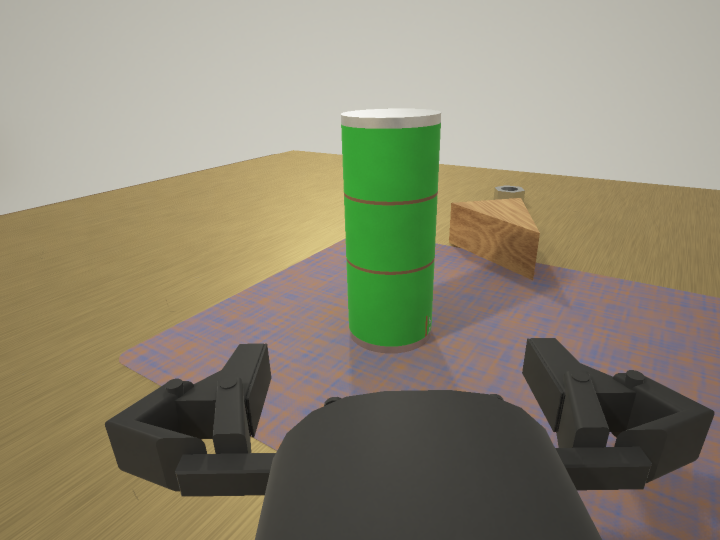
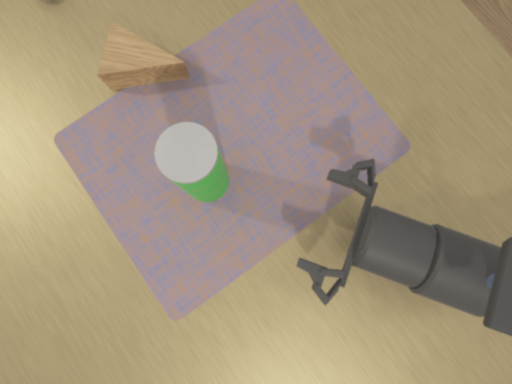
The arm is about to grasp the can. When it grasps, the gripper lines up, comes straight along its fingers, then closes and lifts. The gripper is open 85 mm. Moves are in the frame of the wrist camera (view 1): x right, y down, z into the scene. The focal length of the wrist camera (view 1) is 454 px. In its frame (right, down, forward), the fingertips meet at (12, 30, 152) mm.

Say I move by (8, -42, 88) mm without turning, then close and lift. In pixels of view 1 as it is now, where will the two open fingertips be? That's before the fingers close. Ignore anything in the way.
(317, 247) and (478, 244)

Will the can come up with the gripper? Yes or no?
No
